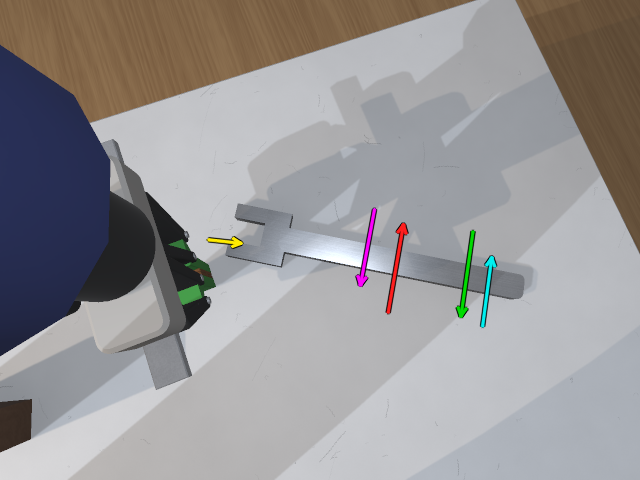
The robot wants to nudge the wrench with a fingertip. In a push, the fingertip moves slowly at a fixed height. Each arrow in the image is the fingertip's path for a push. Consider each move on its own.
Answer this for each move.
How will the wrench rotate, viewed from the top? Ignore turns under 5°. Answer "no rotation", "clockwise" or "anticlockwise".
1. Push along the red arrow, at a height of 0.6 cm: anticlockwise
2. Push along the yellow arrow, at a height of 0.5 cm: no rotation
